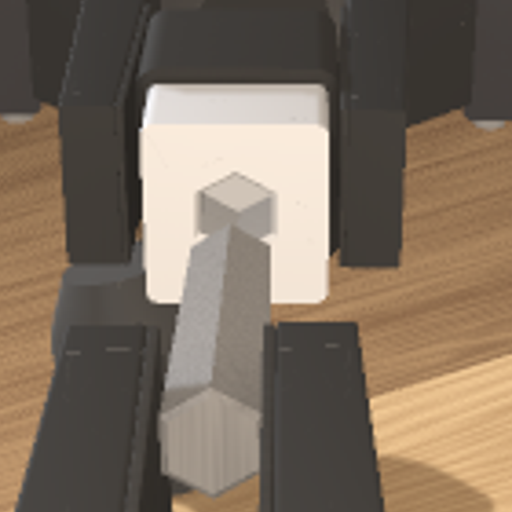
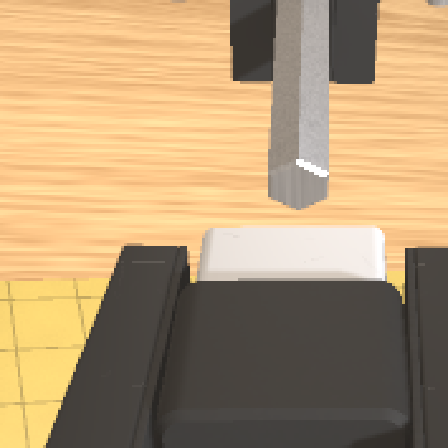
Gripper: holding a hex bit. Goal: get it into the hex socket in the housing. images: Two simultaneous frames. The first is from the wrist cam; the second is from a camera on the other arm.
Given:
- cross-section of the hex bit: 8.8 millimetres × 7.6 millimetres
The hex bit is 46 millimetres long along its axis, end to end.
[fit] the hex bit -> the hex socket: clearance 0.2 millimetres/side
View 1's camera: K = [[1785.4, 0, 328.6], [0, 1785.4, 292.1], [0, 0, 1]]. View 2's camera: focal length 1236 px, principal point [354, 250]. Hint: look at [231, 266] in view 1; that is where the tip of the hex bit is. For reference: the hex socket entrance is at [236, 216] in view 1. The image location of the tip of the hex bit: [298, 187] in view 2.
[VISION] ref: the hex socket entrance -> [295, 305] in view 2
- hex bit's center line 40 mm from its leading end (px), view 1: [215, 415]
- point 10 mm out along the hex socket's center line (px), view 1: [233, 258]
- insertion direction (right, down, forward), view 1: [-0.02, -0.48, 0.88]
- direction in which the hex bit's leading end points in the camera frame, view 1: [-0.02, -0.30, 0.95]
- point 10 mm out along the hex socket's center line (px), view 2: [298, 257]
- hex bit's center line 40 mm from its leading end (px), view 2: [303, 9]
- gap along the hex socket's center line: 19.6 mm
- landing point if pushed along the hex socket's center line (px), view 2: [293, 276]
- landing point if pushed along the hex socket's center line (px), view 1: [236, 181]

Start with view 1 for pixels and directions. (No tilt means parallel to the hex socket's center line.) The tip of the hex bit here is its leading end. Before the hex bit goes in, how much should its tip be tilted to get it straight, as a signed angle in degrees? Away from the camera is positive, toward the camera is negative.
-11°

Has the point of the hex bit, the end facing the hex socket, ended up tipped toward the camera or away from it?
Away from it

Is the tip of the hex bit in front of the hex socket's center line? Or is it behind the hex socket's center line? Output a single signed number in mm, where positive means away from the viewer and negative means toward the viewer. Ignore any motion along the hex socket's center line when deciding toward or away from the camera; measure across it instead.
-4.1

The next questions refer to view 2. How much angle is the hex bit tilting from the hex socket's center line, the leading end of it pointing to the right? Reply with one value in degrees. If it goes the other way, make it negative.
1
